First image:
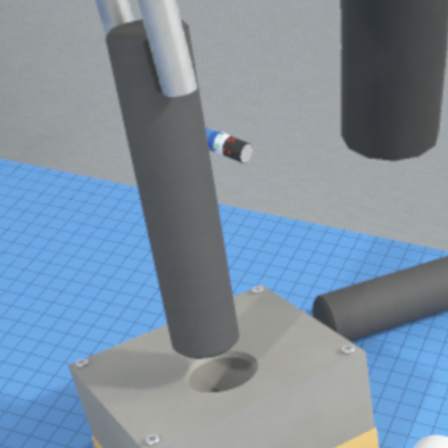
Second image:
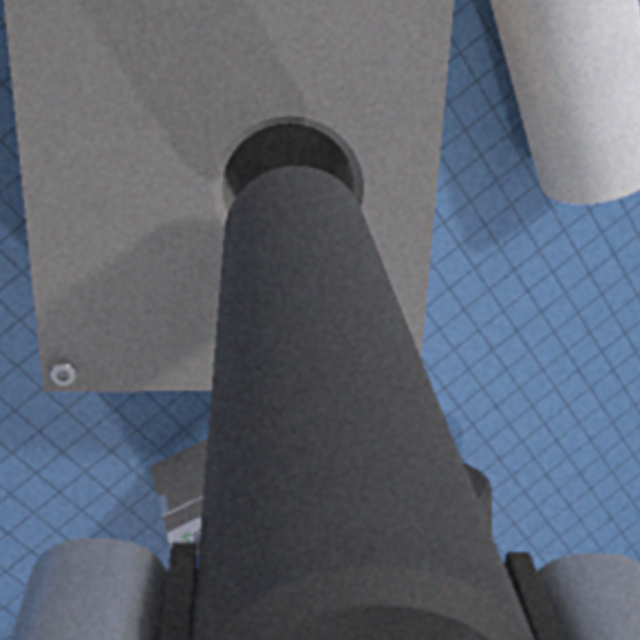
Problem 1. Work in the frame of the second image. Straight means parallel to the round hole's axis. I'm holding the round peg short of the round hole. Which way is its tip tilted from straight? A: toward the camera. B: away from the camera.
B

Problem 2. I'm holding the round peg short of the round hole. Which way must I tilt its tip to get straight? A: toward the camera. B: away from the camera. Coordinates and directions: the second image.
A

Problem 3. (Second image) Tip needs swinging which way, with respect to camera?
Toward the camera.

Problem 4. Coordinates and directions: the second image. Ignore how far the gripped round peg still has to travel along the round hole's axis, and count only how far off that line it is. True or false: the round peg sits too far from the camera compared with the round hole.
True

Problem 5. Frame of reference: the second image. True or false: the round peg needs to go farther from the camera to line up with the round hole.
False
